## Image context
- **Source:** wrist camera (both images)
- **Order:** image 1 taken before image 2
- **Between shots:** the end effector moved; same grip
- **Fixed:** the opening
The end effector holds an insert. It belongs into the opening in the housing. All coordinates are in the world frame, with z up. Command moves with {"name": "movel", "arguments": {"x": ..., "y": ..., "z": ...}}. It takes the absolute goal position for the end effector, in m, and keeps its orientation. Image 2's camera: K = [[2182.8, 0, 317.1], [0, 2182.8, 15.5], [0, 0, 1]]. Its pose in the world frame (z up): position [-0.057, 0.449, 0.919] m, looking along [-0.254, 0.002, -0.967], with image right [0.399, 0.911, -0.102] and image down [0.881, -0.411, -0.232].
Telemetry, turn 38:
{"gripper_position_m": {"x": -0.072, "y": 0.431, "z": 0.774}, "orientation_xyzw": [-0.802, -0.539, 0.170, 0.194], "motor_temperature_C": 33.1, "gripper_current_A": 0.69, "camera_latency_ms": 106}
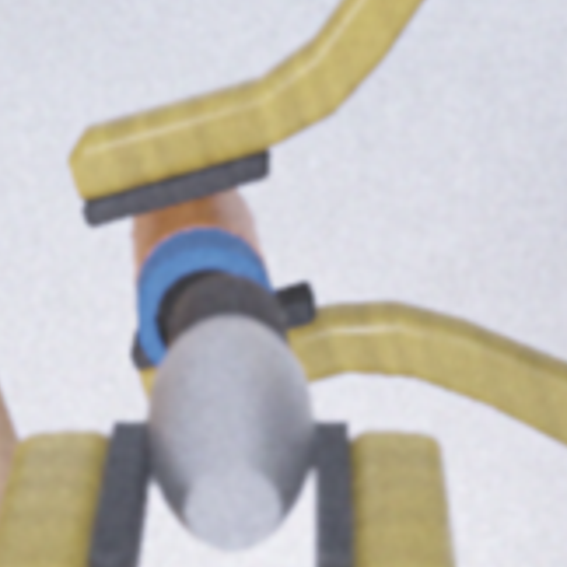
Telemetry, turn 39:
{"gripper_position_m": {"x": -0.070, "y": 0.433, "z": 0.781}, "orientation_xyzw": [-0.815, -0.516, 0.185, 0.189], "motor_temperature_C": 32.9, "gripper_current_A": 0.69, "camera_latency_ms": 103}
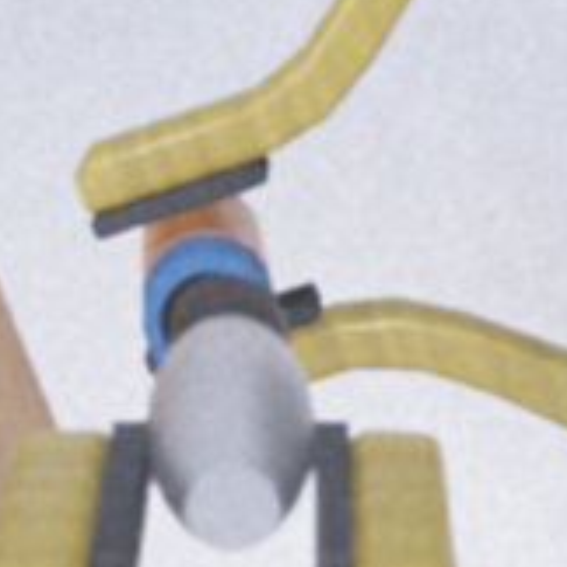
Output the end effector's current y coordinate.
0.433 m
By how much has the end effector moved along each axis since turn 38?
{"x": 0.002, "y": 0.002, "z": 0.007}
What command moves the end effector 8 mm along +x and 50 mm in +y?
{"name": "movel", "arguments": {"x": -0.062, "y": 0.483, "z": 0.781}}
